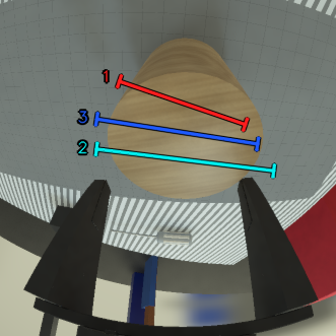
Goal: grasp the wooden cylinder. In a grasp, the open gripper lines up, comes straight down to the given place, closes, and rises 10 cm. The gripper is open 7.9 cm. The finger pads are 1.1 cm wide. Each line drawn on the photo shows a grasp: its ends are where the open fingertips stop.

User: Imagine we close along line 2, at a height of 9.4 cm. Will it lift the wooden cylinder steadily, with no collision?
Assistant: No
